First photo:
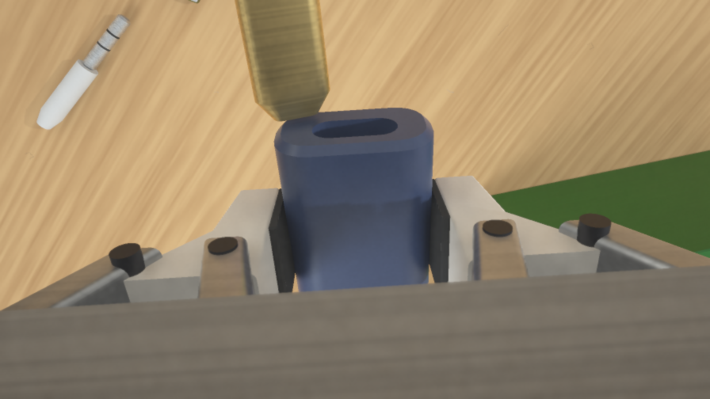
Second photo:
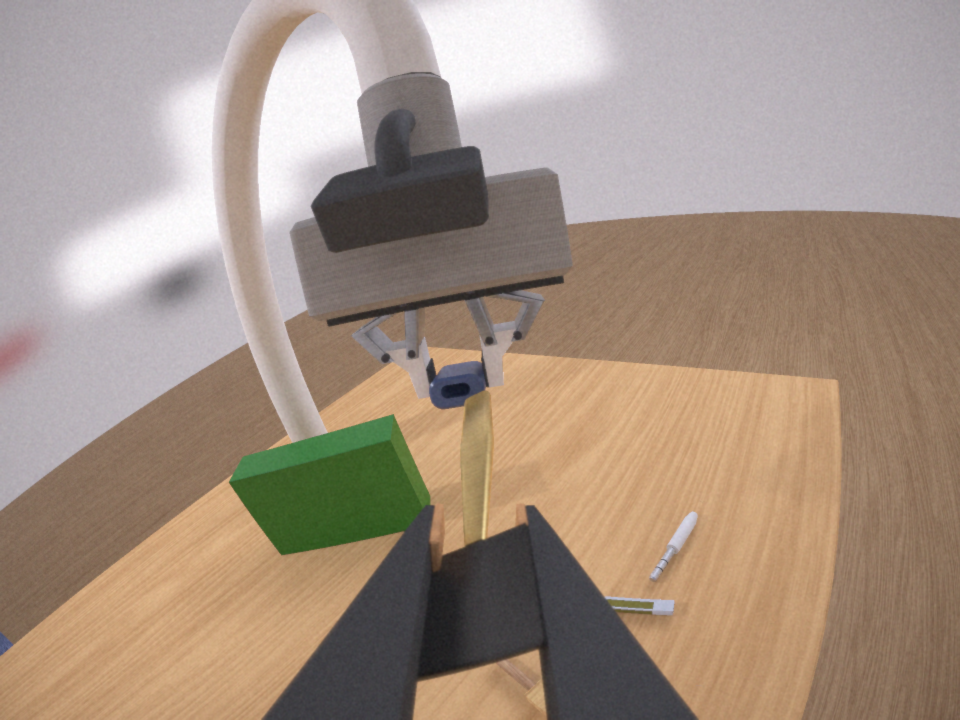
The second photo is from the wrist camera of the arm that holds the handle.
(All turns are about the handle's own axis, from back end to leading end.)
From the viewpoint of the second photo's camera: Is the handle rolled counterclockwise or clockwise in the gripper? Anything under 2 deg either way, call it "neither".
counterclockwise
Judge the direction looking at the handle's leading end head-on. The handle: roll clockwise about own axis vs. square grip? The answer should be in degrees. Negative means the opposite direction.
+27
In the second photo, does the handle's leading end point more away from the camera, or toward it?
away
